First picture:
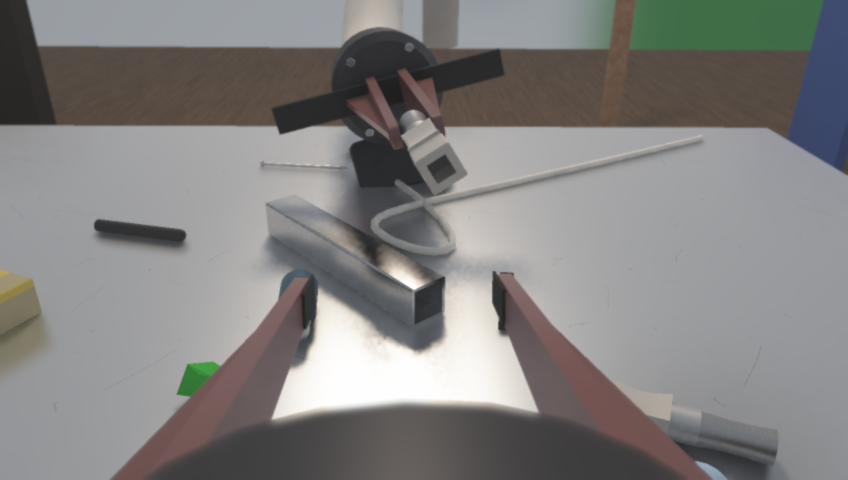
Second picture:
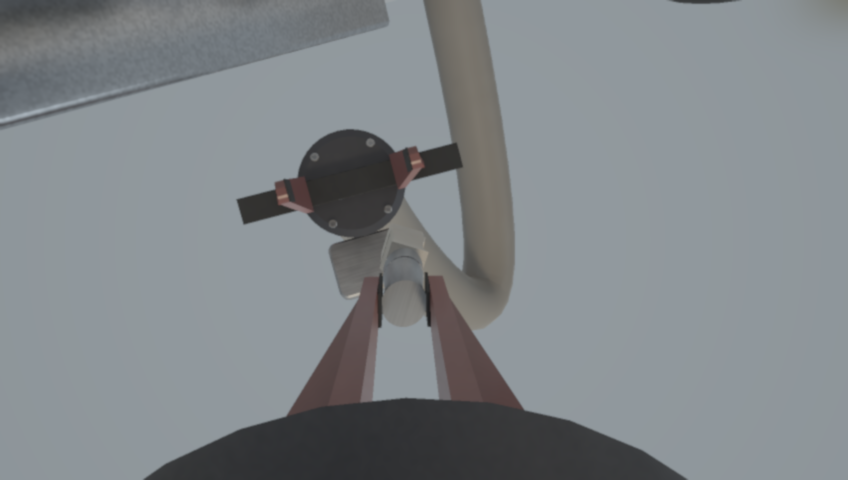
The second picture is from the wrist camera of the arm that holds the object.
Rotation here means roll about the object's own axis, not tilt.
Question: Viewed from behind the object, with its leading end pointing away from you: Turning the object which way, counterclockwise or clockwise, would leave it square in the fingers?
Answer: Counterclockwise
